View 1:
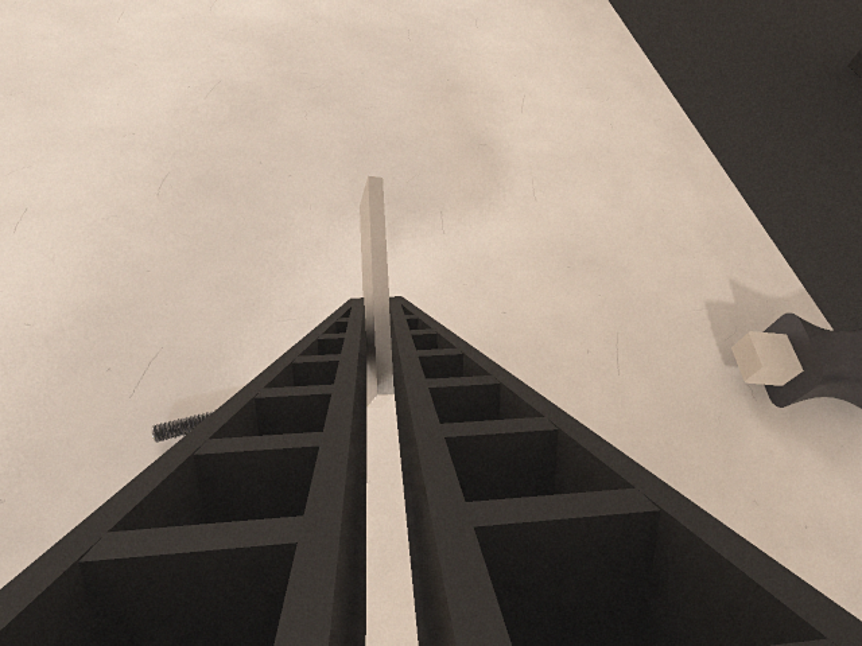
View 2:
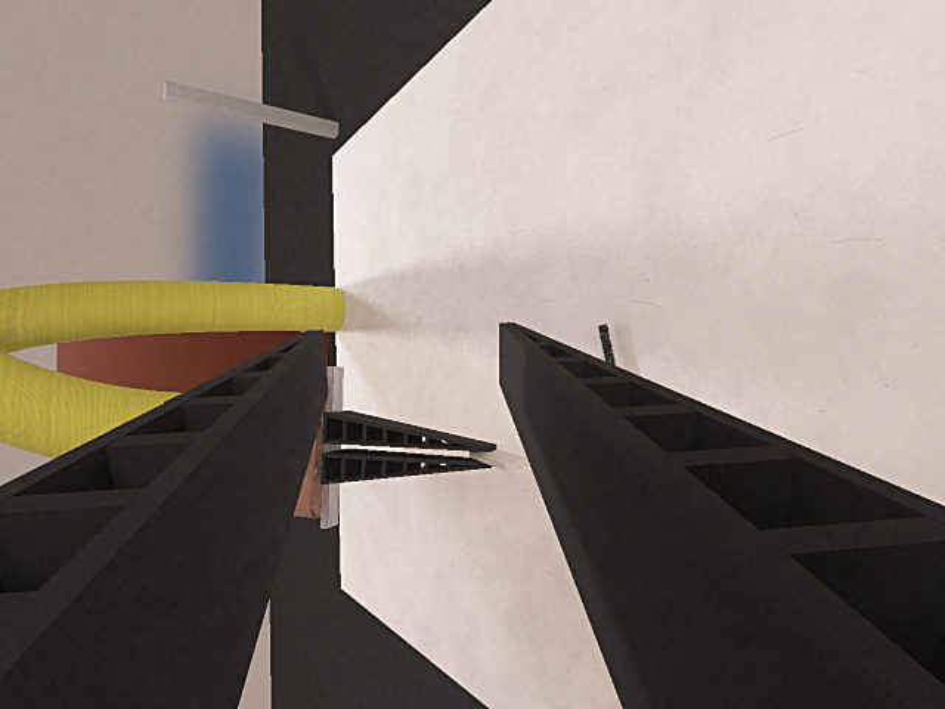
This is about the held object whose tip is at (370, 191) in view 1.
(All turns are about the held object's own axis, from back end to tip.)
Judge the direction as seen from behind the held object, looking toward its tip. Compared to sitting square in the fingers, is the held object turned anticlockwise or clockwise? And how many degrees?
Clockwise, 12°
